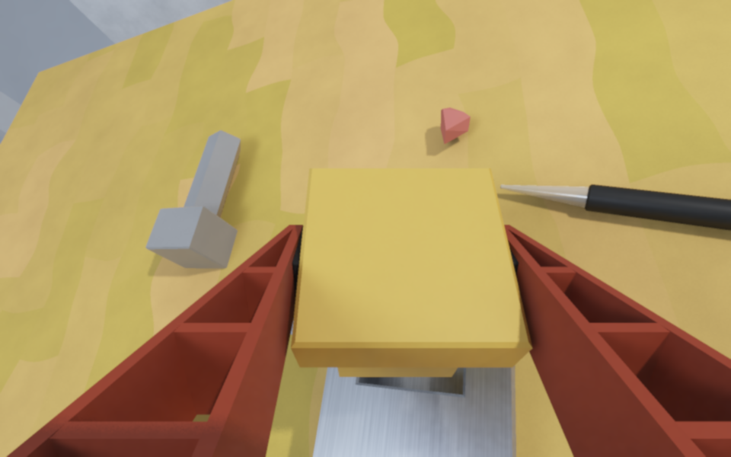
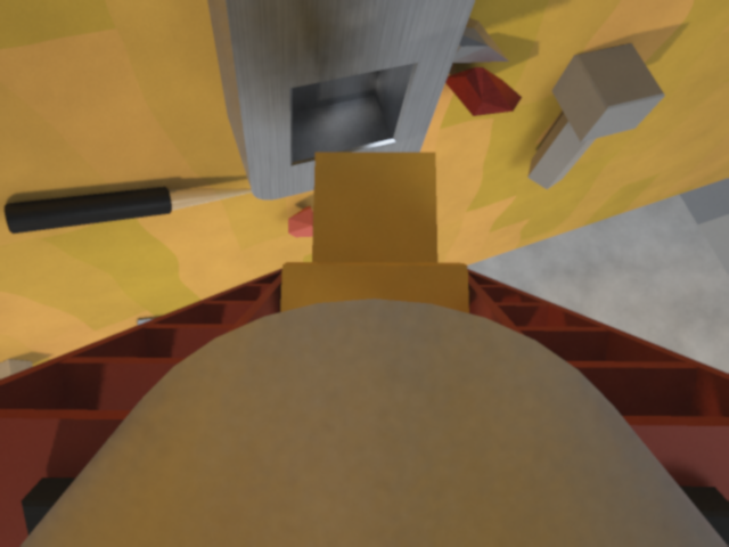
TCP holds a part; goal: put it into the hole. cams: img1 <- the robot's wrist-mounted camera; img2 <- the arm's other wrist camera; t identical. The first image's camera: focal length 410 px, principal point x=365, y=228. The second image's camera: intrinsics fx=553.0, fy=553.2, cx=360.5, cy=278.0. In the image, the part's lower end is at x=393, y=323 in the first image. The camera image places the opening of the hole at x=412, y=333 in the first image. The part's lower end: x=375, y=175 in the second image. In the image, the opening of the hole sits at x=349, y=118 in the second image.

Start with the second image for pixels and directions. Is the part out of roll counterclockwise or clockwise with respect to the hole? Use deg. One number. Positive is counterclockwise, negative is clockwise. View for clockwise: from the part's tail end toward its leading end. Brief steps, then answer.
Across its leading end, its midline runs from x=320, y=175 to x=429, y=175
Matched to the hole, that would run from x=320, y=172 to x=428, y=179
So it's rolled about 9° counterclockwise
Answer: 9
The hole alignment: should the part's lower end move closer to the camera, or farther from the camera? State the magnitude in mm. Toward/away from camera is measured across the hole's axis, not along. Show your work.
The second image: leading end at x=375, y=175, hole at x=349, y=118
The first image: leading end at x=393, y=323, hole at x=412, y=333
Let g be the gap along the axis, d the offset away from the second image's camera, and s the offset to the right in the second image
s ≈ 0.7 mm
In the second image it looks 21.0 mm out along the axis: 0.83 g + 0.56 d = 21.0
In the first image it looks 1.6 mm across the axis (down is positive): -0.57 d + 0.82 s = 1.6
Solving: g = 26.5 mm, d = -1.8 mm
Answer: 1.8 mm farther
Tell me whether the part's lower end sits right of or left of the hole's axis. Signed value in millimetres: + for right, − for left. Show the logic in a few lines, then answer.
Leading end at x=375, y=175, hole at x=349, y=118
Gap along the axis ≈ 26.4 mm
Pushed straight in, it lands at x=350, y=114
Its miss has a component of 2.0 px right
Scale that way ≈ 2.76 px/mm
Offset = 2.0 / 2.76 = 0.7 mm
Answer: 0.7
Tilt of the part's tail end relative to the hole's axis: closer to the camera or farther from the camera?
farther
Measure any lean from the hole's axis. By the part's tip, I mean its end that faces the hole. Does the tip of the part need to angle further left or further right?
Further left
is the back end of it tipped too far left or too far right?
left
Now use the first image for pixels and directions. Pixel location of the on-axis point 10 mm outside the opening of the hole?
x=405, y=328
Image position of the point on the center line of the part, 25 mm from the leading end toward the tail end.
x=397, y=293
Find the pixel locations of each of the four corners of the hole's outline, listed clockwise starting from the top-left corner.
x=370, y=283, x=466, y=285, x=462, y=394, x=357, y=382
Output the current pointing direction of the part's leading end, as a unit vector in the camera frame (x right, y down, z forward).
[0.00, 0.56, 0.83]
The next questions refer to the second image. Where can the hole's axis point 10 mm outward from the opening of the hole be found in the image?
x=358, y=140
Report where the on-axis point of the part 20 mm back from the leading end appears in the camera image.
x=374, y=231
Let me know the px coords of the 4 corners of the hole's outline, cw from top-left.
x=292, y=89, x=415, y=65, x=393, y=140, x=293, y=164
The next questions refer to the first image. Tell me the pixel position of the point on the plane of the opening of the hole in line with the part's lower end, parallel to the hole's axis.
x=411, y=338
